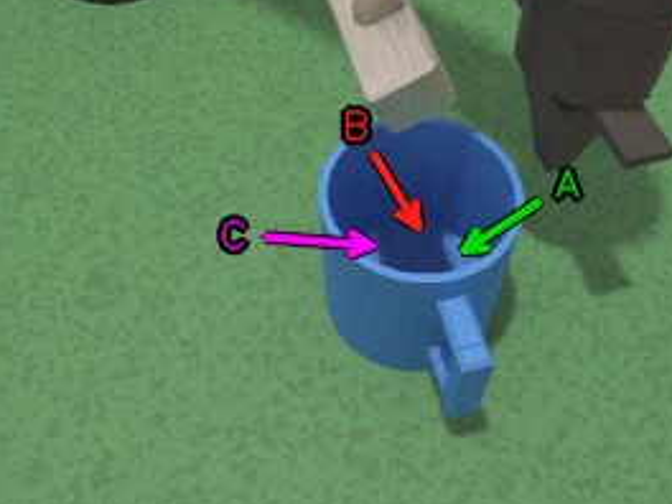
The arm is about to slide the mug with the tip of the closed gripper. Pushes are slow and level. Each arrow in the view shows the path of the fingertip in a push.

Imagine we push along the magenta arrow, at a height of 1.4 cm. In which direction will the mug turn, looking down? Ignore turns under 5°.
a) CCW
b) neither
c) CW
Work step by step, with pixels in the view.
The push goes from (267, 237) to (371, 245).
In the view, it goes mostly right.
The center of mass is at (417, 263). Projected to the push's height, it's at (414, 285).
The push's line passes above the center of mass.
Pushing right, above the center of mass, turns it clockwise.
Answer: c
